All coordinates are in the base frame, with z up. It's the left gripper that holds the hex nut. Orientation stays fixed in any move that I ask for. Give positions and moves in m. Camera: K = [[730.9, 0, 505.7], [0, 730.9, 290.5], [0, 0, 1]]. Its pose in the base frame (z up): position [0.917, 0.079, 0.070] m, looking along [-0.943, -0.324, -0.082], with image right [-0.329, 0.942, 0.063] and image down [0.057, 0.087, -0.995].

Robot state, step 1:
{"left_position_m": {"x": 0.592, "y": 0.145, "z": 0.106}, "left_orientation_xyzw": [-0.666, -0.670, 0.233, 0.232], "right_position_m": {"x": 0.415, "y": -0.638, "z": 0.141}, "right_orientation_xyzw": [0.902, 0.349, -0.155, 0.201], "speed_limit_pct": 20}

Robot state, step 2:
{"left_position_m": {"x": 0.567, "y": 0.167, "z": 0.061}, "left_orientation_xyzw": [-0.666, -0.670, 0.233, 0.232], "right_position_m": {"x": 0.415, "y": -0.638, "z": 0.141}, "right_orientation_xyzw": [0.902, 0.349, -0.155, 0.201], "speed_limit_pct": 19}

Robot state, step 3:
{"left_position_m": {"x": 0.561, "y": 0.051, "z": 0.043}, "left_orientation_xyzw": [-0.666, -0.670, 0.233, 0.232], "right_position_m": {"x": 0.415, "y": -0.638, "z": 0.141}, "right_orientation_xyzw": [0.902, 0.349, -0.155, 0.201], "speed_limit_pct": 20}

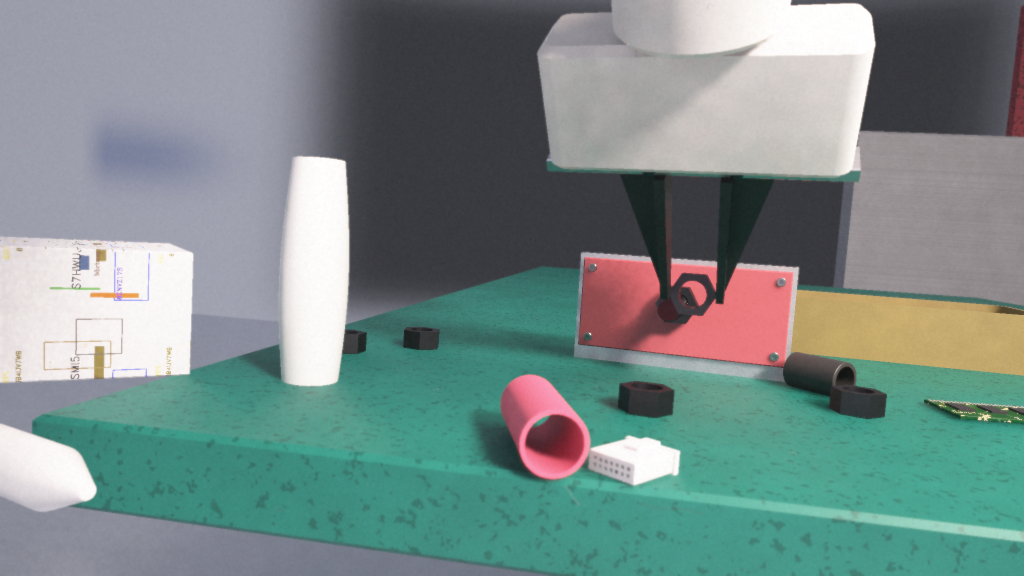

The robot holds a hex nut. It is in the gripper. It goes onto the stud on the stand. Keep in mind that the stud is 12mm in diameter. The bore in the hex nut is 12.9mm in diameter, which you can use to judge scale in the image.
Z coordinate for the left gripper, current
0.043
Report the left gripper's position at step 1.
{"x": 0.592, "y": 0.145, "z": 0.106}
